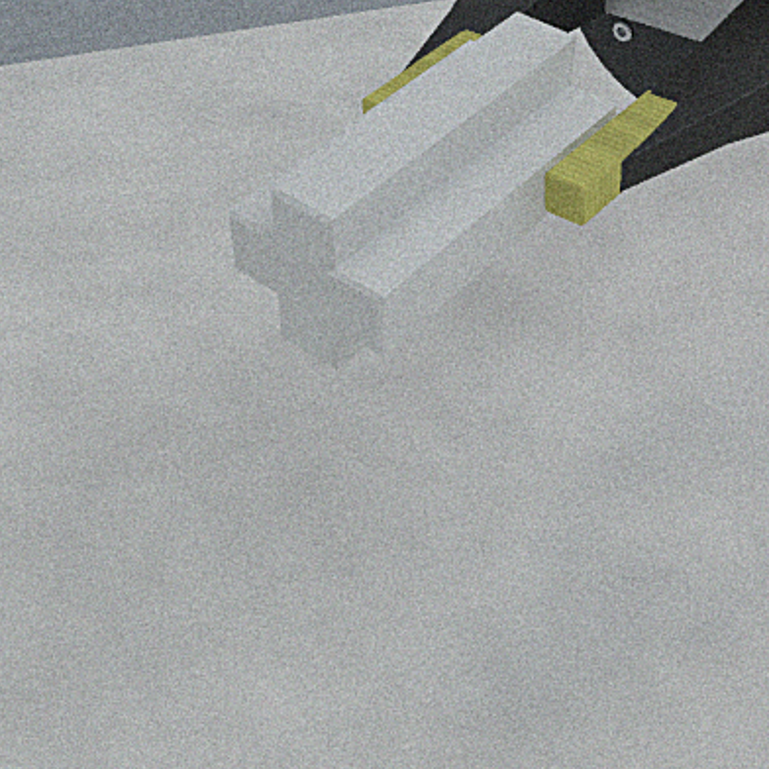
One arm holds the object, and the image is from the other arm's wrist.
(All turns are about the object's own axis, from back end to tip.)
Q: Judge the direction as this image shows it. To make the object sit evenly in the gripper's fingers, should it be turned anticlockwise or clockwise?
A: Anticlockwise
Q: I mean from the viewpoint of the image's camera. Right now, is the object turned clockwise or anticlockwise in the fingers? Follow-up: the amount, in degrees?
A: 6° clockwise
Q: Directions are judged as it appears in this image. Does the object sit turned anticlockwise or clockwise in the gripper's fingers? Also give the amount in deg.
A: 6° clockwise
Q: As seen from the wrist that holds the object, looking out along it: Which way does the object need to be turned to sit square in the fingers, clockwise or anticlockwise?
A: Clockwise
